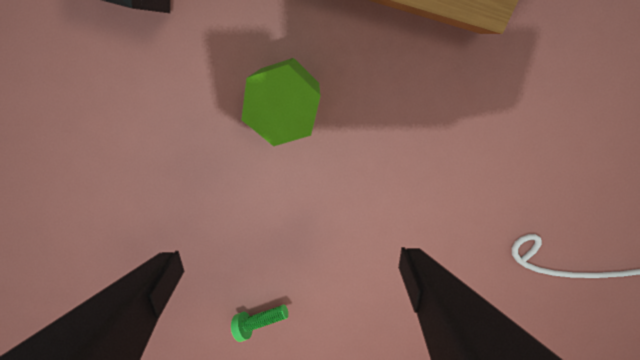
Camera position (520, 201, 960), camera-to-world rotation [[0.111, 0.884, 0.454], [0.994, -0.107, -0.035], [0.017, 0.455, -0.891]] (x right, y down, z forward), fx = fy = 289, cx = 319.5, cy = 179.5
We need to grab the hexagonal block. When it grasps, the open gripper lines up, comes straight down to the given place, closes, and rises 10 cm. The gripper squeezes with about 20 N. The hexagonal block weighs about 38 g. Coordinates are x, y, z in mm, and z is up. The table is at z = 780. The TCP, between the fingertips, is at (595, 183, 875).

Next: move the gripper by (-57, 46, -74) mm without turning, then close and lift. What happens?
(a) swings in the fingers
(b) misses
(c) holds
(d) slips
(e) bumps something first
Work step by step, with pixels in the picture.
Open fingertips: (291, 65) and (452, 64)
Their height above the table: 21 mm
Way in: a finger hits the hexagonal block at (286, 80).
Answer: e
